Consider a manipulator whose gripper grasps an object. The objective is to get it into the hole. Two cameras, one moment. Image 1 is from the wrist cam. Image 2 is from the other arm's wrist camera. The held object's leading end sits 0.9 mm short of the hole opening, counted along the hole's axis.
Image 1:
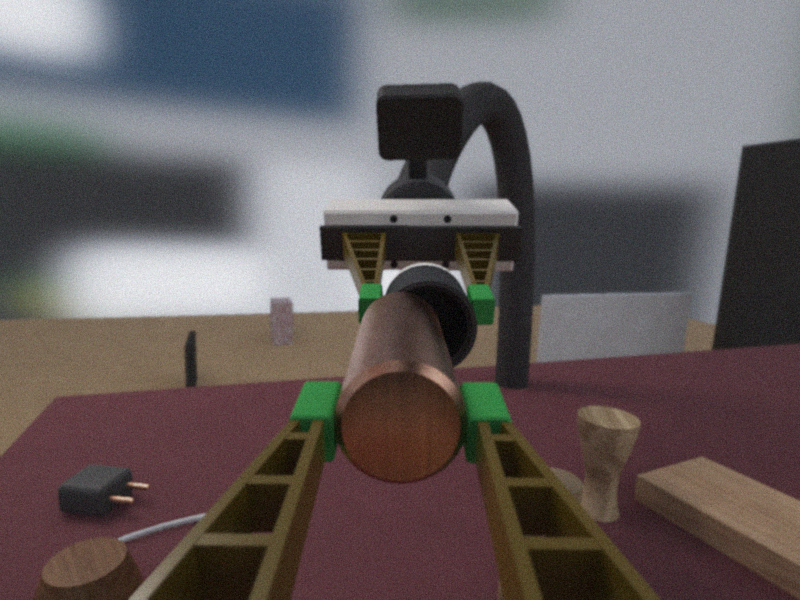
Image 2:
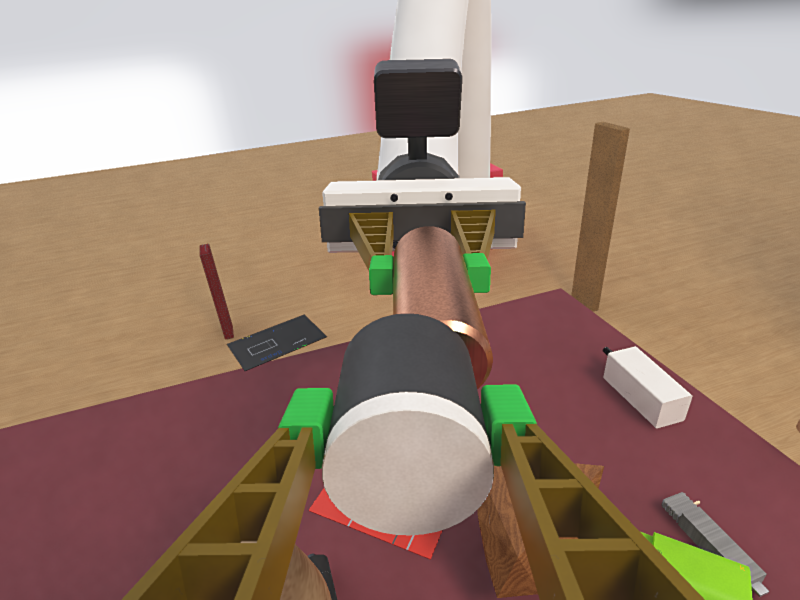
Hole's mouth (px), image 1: (428, 329)
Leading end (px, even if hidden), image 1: (400, 329)
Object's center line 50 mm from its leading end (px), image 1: (400, 373)
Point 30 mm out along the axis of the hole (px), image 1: (432, 354)
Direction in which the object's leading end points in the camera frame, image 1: [0.00, -0.21, 0.98]
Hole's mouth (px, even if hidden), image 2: (406, 369)
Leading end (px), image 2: (443, 367)
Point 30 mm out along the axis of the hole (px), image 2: (406, 322)
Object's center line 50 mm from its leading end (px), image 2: (432, 292)
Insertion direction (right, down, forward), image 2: [-0.01, 0.45, -0.89]
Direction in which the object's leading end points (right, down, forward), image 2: [0.01, 0.48, -0.88]
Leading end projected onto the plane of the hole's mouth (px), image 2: (443, 368)
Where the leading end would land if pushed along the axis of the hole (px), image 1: (400, 328)
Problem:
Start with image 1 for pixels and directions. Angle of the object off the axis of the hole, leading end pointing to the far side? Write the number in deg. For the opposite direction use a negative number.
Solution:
2
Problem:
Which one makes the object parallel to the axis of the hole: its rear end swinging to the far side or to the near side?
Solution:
Far side
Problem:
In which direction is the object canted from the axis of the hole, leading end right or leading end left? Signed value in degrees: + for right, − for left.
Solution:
-1
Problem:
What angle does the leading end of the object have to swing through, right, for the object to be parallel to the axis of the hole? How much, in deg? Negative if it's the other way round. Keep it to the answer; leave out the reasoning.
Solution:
1
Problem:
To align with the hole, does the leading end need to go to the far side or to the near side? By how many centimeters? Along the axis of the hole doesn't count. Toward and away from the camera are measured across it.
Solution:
Far side, 0.08 cm
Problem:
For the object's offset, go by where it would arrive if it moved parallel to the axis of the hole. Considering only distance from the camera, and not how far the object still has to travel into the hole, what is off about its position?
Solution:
It is too close to the camera
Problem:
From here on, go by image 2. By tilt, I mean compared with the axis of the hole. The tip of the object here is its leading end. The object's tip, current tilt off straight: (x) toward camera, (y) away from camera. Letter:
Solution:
y
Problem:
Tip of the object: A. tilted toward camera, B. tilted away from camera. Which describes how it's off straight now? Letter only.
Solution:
B
